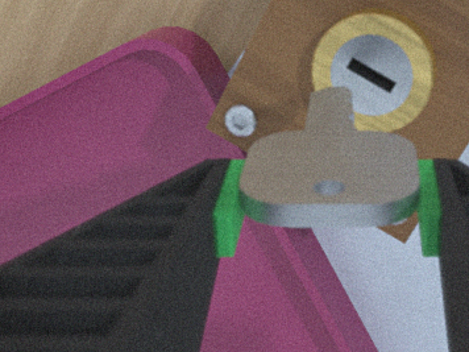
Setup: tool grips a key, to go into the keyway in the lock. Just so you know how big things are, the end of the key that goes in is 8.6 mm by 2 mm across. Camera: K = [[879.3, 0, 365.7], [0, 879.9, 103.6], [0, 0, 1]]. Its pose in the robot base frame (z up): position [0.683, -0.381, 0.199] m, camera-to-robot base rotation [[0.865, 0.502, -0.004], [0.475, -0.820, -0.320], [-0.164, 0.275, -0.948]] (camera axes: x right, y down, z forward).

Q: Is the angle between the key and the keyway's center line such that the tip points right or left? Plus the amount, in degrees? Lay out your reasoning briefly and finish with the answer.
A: Tip at (338,92)
30 mm back along its center line: (331,171)
If it were straight, that would be at (294,151)
The difference has a component of 36.3 px right
At about 7.42 px/mm, that's 36.3 / 7.42 = 4.9 mm
Its rear end leans asin(4.9 / 30) = 9° that way, so its tip points left
Answer: Left, 9°

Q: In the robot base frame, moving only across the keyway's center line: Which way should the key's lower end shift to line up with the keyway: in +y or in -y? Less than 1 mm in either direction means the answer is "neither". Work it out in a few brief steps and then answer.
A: Move right ≈ 3.8 mm, along [0.88, 0.48, 0.00]
Move down in the image ≈ -0.3 mm, along [0.48, -0.88, 0.00]
y: 3.8 × 0.48 + -0.3 × -0.88 = 2.1 mm
Answer: +y

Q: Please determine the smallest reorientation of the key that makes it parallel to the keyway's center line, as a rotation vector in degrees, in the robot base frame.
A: [0, -11, 0]

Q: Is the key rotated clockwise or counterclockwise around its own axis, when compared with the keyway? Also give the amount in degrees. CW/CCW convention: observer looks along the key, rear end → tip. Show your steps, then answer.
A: Across its tip, its midline runs from (330,92) to (346,92)
Matched to the keyway, that would run from (331,88) to (345,95)
So it's rolled about 28° counterclockwise
Answer: Counterclockwise, 28°

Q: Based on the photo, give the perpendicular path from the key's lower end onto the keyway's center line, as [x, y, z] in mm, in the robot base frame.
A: [3.2, 2.1, 0.0]

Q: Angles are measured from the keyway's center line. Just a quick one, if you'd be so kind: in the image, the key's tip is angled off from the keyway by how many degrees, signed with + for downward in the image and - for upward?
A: -5°

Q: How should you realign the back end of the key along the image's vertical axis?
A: Tilt it up
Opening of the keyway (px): (371,75)
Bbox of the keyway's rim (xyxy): [346, 56, 396, 93]
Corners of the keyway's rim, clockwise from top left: (352,56), (396,82), (390,93), (346,68)

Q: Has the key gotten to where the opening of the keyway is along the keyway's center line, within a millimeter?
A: No
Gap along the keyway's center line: 10.7 mm
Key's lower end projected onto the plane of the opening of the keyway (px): (350,76)
